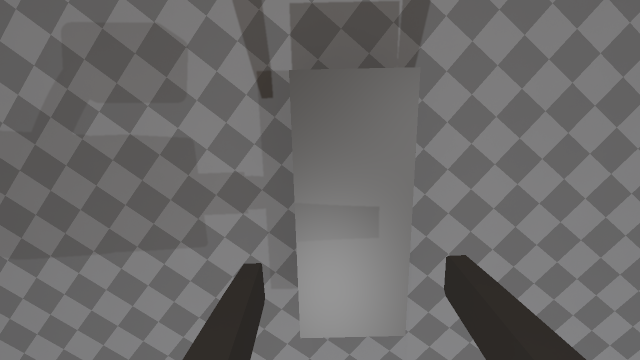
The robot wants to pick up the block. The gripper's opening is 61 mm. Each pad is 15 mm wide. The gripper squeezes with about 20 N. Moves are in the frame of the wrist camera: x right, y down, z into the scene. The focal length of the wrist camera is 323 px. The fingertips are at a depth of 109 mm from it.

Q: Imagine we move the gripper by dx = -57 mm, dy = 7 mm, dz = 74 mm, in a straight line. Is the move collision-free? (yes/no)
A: no

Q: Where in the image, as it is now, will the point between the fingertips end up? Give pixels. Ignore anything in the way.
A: (239, 249)

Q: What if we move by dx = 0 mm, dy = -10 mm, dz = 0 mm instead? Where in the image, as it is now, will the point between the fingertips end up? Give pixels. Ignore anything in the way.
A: (354, 247)

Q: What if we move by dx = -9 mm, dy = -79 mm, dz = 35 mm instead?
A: (326, 75)
